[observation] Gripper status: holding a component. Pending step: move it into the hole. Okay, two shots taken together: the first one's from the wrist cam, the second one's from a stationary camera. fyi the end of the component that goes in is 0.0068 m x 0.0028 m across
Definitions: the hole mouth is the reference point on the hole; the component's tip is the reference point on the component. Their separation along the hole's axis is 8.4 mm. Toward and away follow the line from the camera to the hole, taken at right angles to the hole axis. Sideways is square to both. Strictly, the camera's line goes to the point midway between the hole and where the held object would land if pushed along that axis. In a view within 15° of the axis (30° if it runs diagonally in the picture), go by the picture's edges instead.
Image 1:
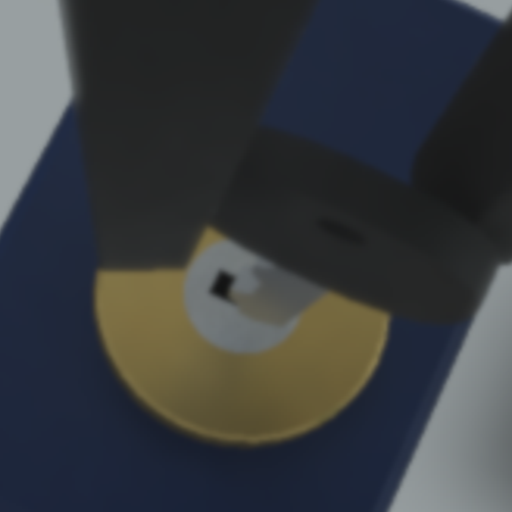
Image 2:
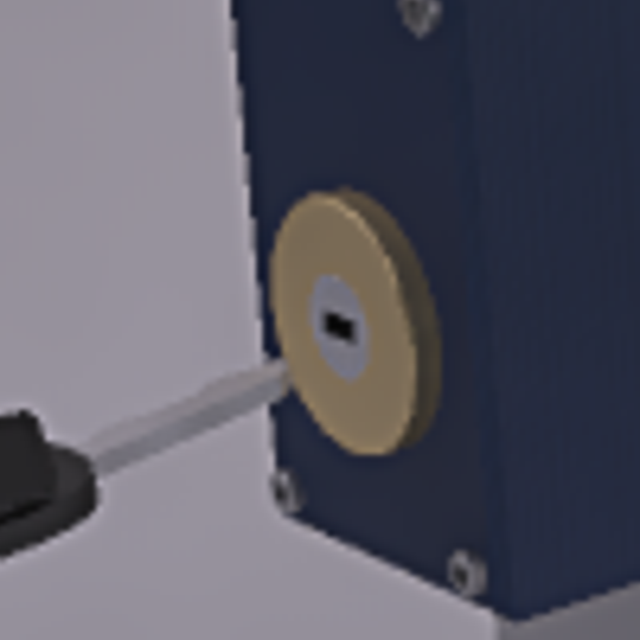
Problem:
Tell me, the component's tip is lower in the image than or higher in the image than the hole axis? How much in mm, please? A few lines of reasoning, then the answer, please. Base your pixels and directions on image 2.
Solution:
Leading end at (286, 371), hole at (339, 327)
Gap along the axis ≈ 8.4 mm
Pushed straight in, it lands at (346, 354)
Its miss has a component of 28.5 px toward the bottom of the picture
Scale that way ≈ 8.5 px/mm
Offset = 28.5 / 8.5 = 3.4 mm
=> 3.4 mm lower
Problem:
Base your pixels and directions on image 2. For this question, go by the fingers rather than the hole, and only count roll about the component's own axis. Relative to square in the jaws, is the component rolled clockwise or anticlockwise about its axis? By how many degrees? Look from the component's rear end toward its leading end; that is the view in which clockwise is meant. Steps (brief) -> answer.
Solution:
Across its leading end, its midline runs from (283, 360) to (288, 382)
Square in the fingers, that would run from (281, 361) to (291, 382)
So it's rolled about 28° clockwise
=> 28° clockwise
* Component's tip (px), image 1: (252, 304)
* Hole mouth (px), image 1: (243, 295)
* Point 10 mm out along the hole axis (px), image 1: (258, 268)
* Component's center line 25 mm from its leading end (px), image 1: (295, 263)
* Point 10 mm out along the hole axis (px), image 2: (267, 347)
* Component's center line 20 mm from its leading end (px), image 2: (143, 434)
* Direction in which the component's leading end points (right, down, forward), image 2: [0.77, -0.31, 0.55]
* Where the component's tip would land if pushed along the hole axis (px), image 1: (239, 325)
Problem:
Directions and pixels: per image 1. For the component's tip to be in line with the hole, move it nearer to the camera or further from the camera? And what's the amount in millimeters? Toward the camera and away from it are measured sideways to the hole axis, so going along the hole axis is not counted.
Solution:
3.1 mm further
